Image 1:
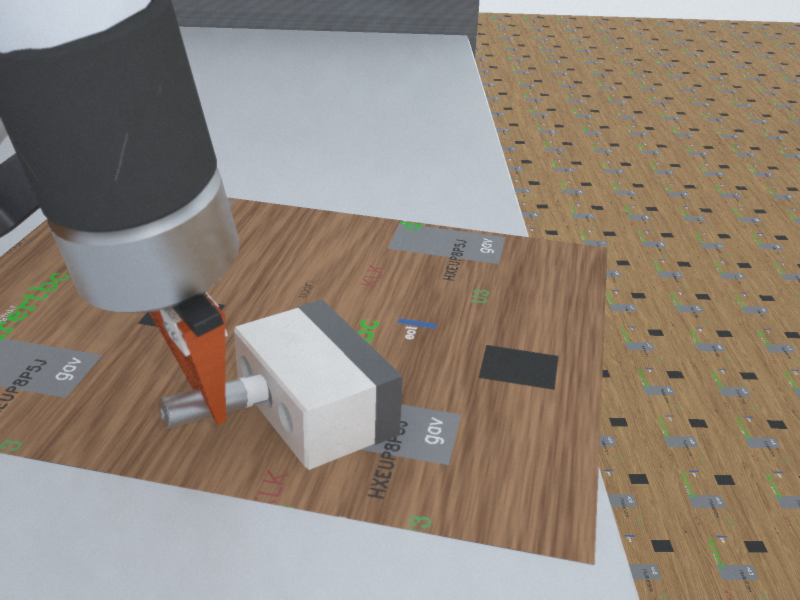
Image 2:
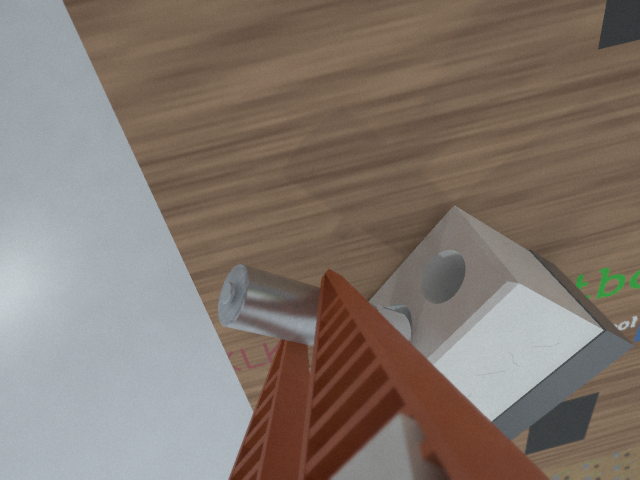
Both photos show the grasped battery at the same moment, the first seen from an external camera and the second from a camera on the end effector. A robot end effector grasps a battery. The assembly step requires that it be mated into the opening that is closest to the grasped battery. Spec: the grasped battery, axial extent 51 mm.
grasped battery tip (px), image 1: (262, 388)
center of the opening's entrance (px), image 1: (265, 393)
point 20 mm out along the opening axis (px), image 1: (227, 406)
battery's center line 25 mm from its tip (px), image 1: (214, 400)
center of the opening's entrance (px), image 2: (392, 328)
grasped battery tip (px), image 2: (392, 336)
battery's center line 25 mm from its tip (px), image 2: (321, 317)
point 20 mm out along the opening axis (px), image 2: (337, 306)
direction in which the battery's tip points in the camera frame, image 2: [0.80, 0.30, 0.52]
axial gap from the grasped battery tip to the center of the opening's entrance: 1.4 mm
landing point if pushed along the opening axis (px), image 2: (396, 337)
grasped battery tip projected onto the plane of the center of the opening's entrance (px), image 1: (264, 387)
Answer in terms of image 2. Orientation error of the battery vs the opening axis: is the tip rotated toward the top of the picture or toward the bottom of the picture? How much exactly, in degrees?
5° up
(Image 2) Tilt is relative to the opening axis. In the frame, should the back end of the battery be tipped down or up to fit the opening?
up
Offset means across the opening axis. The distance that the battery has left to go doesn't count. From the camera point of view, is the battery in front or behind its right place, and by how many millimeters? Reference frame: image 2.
In front, 3.0 mm
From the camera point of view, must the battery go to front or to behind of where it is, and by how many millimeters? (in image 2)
To behind, 3.0 mm
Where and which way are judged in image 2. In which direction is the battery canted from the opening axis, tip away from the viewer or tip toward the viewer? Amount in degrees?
5° away
